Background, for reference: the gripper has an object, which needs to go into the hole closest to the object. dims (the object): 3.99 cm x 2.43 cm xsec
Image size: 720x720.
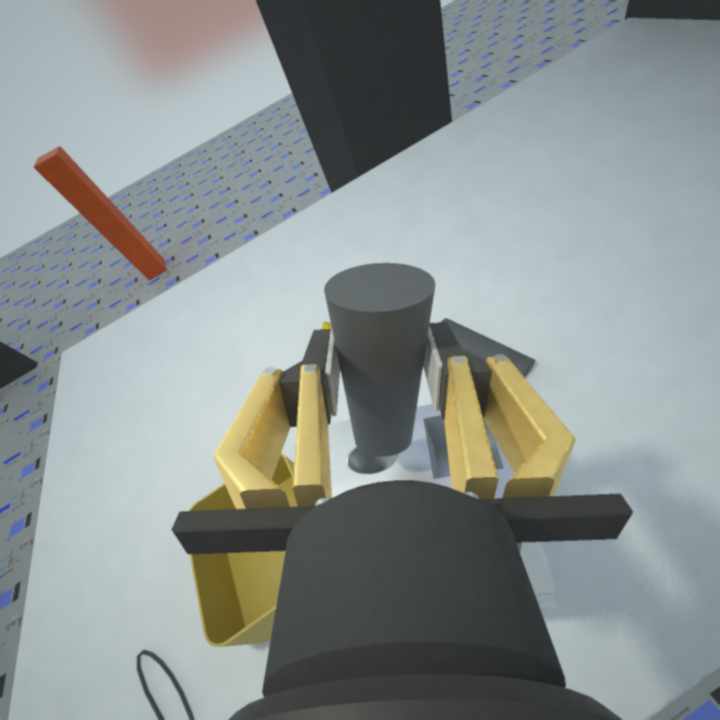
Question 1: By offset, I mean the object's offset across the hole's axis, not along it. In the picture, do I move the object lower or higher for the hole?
Move it higher in the picture.

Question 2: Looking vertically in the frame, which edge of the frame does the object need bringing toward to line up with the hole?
The top edge

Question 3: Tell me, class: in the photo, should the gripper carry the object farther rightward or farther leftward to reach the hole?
It should carry it farther leftward.

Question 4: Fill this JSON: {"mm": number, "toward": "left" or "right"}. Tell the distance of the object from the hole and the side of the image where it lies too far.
{"mm": 21.9, "toward": "right"}

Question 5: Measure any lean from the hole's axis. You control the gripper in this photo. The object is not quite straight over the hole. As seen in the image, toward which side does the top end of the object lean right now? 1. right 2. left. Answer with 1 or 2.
1

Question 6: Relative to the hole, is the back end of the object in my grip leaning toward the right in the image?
Yes

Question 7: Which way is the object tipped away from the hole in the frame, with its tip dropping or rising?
rising

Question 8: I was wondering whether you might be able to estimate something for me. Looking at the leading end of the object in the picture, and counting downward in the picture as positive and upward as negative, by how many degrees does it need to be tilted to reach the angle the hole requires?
+2.5°

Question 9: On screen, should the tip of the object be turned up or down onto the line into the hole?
down

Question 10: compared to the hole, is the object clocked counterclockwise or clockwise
clockwise
